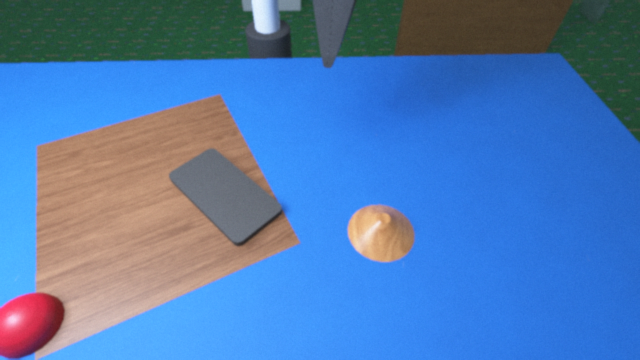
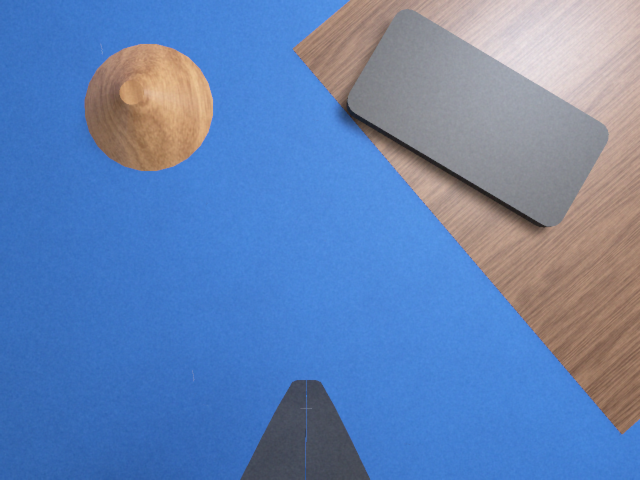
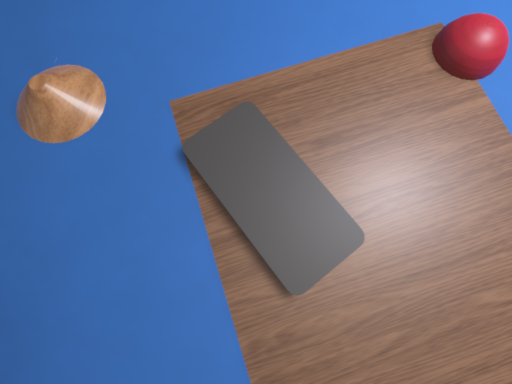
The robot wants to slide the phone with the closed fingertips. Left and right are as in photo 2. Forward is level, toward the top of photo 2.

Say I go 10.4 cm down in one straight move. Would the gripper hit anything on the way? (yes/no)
no
